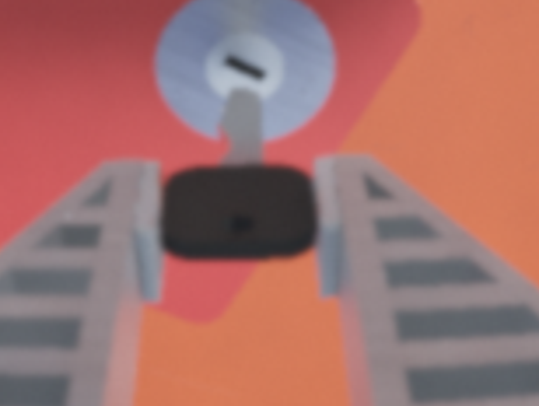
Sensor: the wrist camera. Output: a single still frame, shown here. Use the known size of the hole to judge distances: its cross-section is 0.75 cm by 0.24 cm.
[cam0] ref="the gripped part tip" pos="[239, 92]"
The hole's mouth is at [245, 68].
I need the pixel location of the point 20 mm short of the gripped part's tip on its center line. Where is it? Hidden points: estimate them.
[238, 148]
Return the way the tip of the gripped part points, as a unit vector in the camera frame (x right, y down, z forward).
[0.03, -0.44, 0.90]
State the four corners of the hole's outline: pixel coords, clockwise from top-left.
[228, 53], [268, 71], [261, 82], [221, 65]
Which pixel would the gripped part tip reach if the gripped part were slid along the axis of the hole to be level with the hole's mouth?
[239, 73]
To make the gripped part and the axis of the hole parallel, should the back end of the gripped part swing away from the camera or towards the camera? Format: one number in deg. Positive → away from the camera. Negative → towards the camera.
7
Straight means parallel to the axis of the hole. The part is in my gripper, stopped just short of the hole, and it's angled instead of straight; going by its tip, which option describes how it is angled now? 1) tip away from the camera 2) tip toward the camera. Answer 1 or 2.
1
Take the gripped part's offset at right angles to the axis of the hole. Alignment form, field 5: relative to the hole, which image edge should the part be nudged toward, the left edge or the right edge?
Right edge
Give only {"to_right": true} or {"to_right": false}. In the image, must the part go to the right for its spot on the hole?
{"to_right": true}
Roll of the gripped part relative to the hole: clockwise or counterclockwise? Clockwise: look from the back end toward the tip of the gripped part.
counterclockwise
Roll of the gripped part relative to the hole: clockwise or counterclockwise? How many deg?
29° counterclockwise
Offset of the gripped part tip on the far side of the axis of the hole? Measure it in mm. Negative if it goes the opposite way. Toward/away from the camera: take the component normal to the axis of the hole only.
0.9
